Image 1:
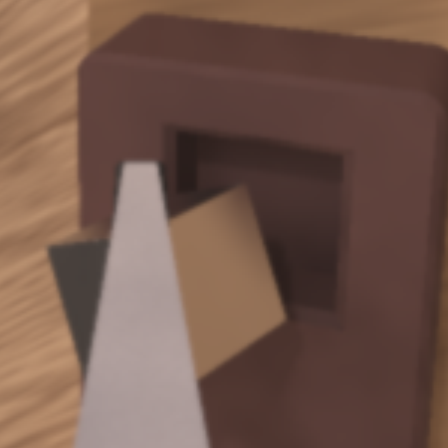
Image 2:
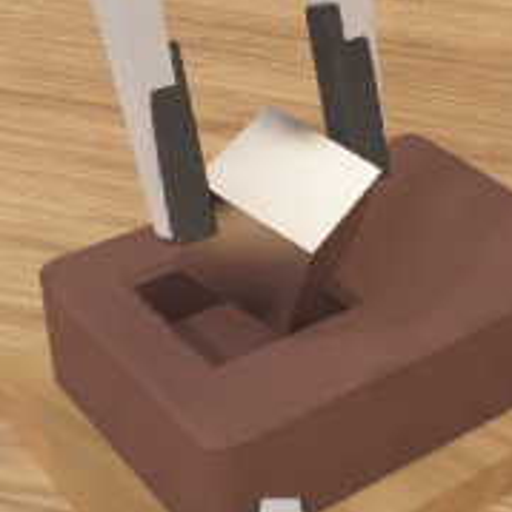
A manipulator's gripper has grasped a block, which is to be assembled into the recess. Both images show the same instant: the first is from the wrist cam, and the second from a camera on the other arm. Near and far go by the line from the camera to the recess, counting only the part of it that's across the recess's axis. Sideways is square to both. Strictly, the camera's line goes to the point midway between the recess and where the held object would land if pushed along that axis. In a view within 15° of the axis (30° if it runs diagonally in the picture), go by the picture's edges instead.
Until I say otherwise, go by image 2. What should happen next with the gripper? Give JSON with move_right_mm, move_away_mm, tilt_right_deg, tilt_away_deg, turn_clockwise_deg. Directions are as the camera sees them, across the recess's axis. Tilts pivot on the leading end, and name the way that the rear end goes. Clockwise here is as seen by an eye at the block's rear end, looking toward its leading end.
{"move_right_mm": -4.6, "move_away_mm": 2.4, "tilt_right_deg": -10, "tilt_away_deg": 19, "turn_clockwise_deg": 24}
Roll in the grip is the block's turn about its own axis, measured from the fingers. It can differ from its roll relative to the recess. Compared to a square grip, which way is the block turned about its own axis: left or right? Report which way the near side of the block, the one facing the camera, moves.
right
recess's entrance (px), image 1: [252, 226]
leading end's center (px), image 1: [214, 255]
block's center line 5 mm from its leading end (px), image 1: [196, 266]
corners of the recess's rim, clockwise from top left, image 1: [172, 134], [342, 159], [333, 318], [171, 286]
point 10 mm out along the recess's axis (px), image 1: [237, 252]
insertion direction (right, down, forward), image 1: [0.33, -0.23, 0.92]
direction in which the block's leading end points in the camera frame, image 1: [0.66, -0.15, 0.74]
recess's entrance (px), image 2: [239, 289]
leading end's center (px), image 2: [263, 262]
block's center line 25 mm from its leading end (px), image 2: [290, 175]
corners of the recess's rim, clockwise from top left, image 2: [130, 279], [260, 229], [351, 300], [215, 359]
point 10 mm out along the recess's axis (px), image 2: [238, 246]
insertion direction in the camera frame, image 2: [-0.02, 0.81, 0.58]
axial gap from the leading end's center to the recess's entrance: 7.9 mm
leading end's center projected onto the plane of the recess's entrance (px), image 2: [264, 296]
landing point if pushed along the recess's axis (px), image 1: [227, 234]
